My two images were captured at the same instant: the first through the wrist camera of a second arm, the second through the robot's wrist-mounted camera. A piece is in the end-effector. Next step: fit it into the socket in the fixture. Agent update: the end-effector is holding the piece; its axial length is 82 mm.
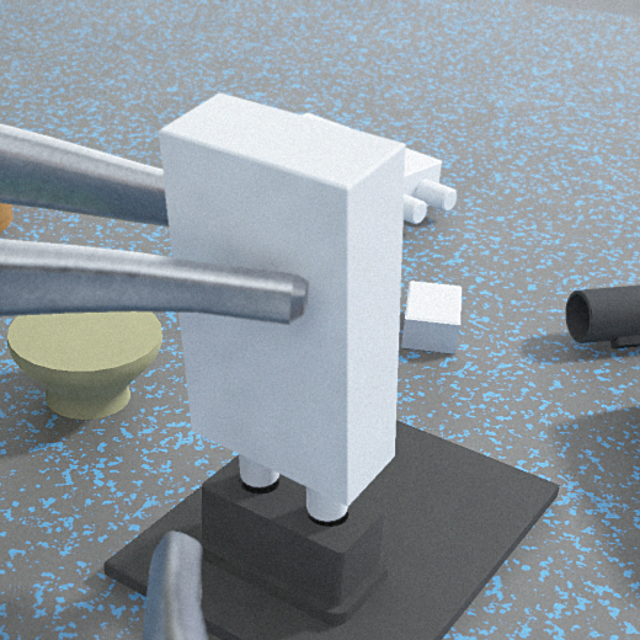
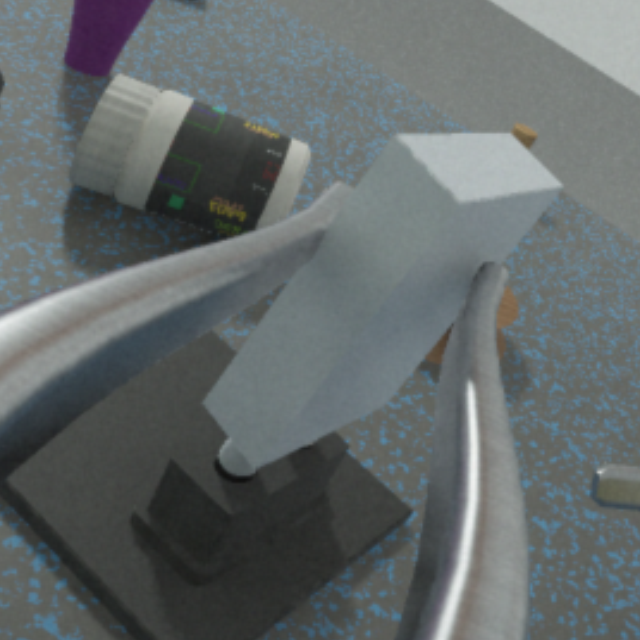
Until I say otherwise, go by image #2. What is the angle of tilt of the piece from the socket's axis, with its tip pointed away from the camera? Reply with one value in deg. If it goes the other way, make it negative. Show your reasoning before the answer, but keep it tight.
If it were straight, the piece would be seen about 49° from end-on
It's seen about 46° from end-on
Its rear end leans 49 - 46 = 3° toward the camera, so its tip points away from the camera
Answer: +3

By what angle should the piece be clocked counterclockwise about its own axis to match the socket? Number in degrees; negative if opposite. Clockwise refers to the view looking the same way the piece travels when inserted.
+2

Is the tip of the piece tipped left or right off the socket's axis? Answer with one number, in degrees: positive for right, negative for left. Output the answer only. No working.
-8

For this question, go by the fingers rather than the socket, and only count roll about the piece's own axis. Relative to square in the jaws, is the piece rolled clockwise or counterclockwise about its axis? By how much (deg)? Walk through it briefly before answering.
Across its tip, its midline runs from [258, 431] to [281, 459]
Square in the fingers, that would run from [253, 435] to [286, 455]
So it's rolled about 25° clockwise
Answer: 25° clockwise

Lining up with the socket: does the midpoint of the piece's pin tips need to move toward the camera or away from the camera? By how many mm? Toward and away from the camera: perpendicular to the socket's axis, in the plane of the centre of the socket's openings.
0.0 mm
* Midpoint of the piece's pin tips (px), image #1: [292, 491]
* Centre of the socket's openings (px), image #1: [292, 497]
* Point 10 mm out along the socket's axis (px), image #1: [295, 458]
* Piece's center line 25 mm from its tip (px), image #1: [289, 399]
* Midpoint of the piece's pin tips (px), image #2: [270, 445]
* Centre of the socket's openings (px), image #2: [267, 450]
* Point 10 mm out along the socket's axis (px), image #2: [285, 415]
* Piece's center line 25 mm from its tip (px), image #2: [329, 368]
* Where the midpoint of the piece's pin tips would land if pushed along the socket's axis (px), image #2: [267, 450]
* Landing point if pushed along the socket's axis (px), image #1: [292, 497]

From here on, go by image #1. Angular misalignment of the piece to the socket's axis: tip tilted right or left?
Right

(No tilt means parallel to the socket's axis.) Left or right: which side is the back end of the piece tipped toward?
Left
